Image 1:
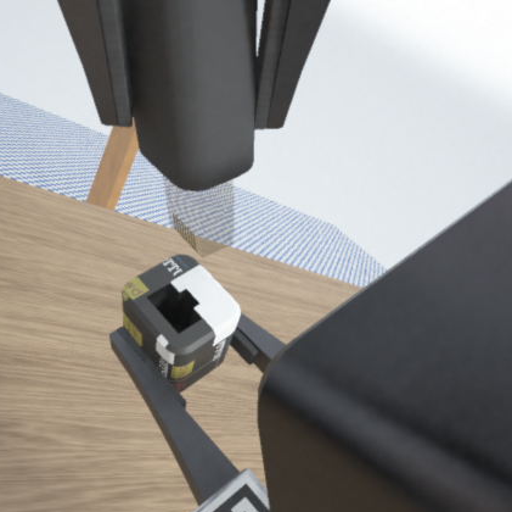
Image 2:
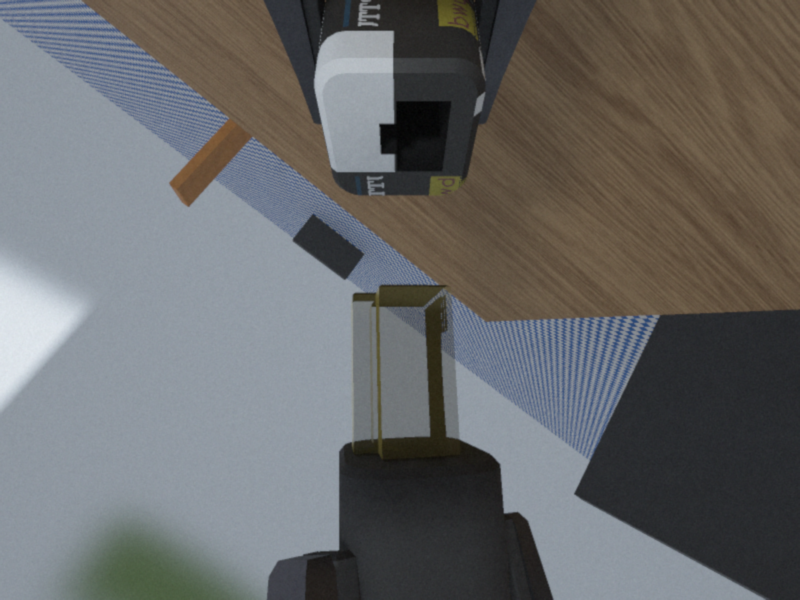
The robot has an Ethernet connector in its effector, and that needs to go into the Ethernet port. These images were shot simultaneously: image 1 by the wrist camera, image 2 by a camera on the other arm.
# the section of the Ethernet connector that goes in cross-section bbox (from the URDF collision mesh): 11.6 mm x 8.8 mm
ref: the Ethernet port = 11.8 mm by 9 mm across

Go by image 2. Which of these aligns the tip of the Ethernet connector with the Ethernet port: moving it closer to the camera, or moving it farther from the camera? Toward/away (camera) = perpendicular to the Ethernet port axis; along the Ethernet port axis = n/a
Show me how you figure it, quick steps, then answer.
Image 2: tip at (405, 297), Ethernet port at (421, 139)
Image 1: tip at (201, 234), Ethernet port at (174, 307)
Let g be the gap along the axis, d the offset away from image 2's camera, and s the offset to the right in image 2
s ≈ -2.3 mm
In image 2 it looks 15.1 mm out along the axis: 0.68 g + 0.74 d + 0.02 s = 15.1
In image 1 it looks 3.1 mm across the axis (right is positive): -0.73 d - 0.69 s = 3.1
Solving: g = 24.5 mm, d = -2.1 mm
Answer: farther

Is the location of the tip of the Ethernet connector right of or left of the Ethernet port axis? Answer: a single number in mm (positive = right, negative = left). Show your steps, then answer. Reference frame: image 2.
Tip at (405, 297), Ethernet port at (421, 139)
Gap along the axis ≈ 24.8 mm
Pushed straight in, it lands at (404, 127)
Its miss has a component of 17.1 px left
Scale that way ≈ 7.51 px/mm
Offset = 17.1 / 7.51 = 2.3 mm
Answer: -2.3

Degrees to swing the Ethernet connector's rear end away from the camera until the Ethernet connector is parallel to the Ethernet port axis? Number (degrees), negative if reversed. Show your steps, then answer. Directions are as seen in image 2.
If it were straight, the Ethernet connector would be seen about 64° from end-on
It's seen about 78° from end-on
Its rear end leans 78 - 64 = 14° farther from the camera, so its tip points closer to the camera
Answer: -14

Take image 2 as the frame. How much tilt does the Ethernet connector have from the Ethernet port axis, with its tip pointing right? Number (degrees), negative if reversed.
-1

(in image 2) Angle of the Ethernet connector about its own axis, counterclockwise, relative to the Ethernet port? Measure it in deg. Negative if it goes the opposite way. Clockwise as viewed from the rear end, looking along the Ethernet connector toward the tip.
-8

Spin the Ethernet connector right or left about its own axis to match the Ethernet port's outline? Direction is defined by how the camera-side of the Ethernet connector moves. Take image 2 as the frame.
left
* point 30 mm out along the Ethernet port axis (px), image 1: (186, 212)
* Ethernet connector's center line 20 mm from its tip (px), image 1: (192, 126)
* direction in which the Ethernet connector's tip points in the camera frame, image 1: [0.06, 0.62, 0.78]
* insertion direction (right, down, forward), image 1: [-0.12, 0.47, 0.87]
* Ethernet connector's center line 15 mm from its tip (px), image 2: (410, 449)
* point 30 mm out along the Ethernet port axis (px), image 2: (428, 351)
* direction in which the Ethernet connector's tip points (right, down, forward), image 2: [-0.03, -0.98, 0.20]
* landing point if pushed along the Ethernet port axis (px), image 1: (187, 308)
